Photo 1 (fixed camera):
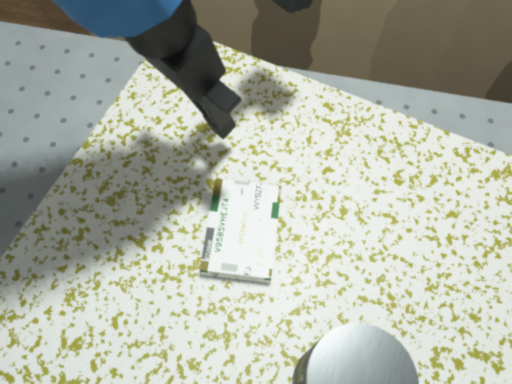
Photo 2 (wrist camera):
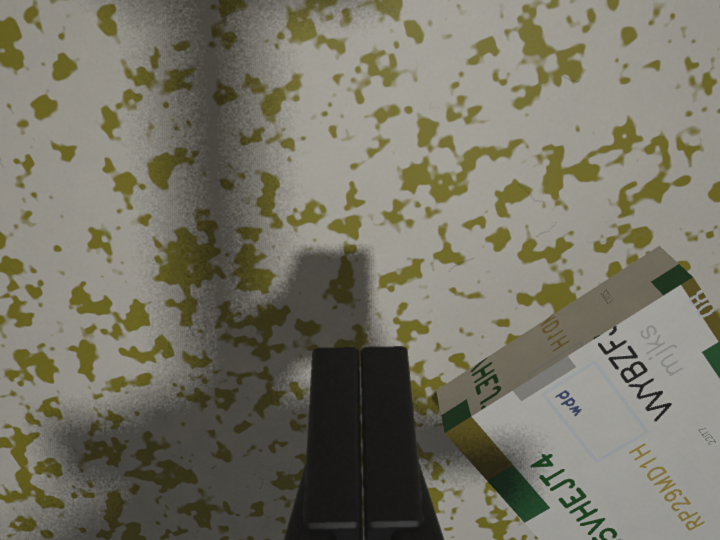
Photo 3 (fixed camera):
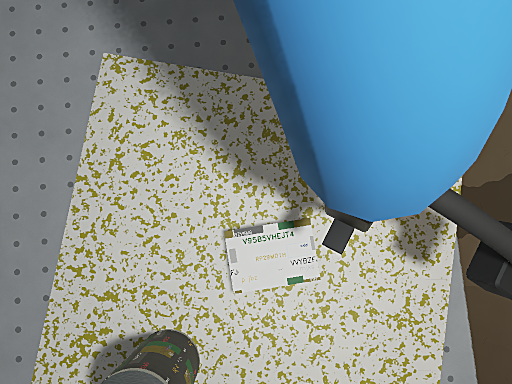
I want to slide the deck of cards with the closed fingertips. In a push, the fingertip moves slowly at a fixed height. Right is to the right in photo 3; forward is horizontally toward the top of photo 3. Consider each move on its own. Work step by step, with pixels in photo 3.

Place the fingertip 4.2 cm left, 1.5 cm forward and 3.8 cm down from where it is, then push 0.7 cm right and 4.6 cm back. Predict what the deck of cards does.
Center of mass: [271, 255]
Path: [305, 202] to [312, 246]
Looking along the push, its line passes 4.4 cm left of the center of mass.
Pushing on the left turns it clockwise.
Answer: It slides, and turns clockwise by about 30° (seen from above).

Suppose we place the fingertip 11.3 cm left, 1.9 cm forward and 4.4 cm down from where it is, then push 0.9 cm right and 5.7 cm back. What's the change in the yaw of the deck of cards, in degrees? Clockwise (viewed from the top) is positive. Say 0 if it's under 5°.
Center of mass: [271, 255]
Path: [238, 199] to [246, 252]
Looking along the push, its line passes 2.6 cm right of the center of mass.
Pushing on the right turns it counterclockwise.
Answer: -29

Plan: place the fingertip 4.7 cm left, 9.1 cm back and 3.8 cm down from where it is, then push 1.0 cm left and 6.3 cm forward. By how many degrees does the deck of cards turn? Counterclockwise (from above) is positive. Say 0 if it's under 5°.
Center of mass: [271, 255]
Path: [301, 305] to [291, 244]
Looking along the push, its line passes 2.2 cm right of the center of mass.
Pushing on the right turns it counterclockwise.
Answer: 42

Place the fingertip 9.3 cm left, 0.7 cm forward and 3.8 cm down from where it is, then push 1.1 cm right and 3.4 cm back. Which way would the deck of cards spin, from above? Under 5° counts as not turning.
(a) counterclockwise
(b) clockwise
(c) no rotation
Center of mass: [271, 255]
Path: [256, 210] to [267, 242]
Looking along the push, its line passes 0.1 cm right of the center of mass.
That leaves almost no lever to turn it.
Answer: c

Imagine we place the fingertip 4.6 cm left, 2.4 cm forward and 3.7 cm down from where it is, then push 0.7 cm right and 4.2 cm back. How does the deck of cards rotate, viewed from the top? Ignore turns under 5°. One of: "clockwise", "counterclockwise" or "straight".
Center of mass: [271, 255]
Path: [301, 194] to [307, 234]
Looking along the push, its line passes 4.1 cm left of the center of mass.
Pushing on the left turns it clockwise.
Answer: clockwise

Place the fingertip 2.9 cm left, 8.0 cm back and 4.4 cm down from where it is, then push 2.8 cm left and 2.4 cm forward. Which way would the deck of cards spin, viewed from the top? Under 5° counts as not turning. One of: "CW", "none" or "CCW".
Center of mass: [271, 255]
Path: [318, 293] to [291, 270]
Looking along the push, its line passes 0.1 cm right of the center of mass.
The fingertip meets that side 41° from head-on, so it slides along it, and the force ends up right of the center of mass.
That turns it counterclockwise.
Answer: CCW
